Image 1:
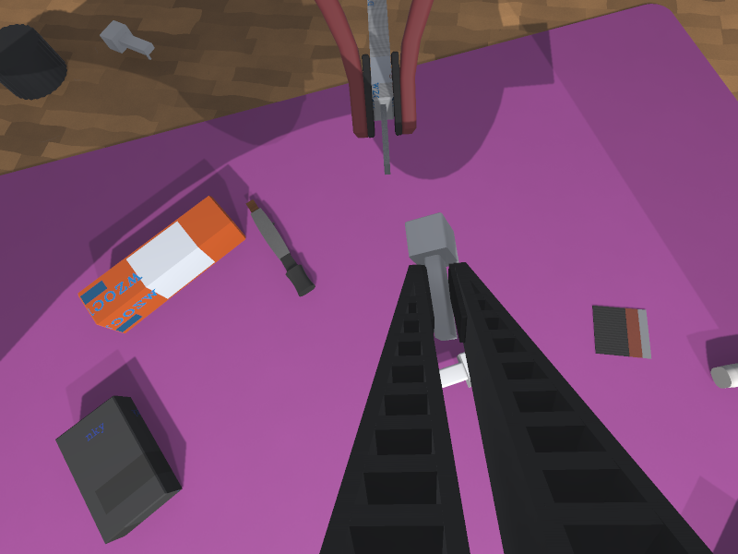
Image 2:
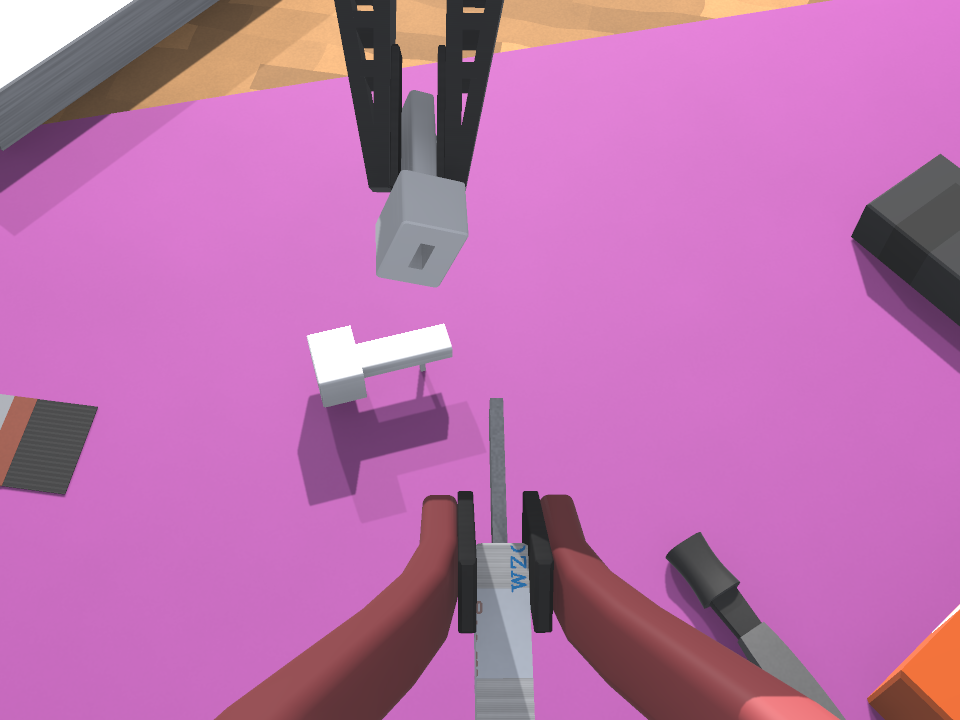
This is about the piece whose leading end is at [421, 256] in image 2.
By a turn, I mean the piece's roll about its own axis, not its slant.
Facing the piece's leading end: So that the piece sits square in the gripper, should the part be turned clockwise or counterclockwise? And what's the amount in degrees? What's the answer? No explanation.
Counterclockwise, 20°
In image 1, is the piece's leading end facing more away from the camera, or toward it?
Away
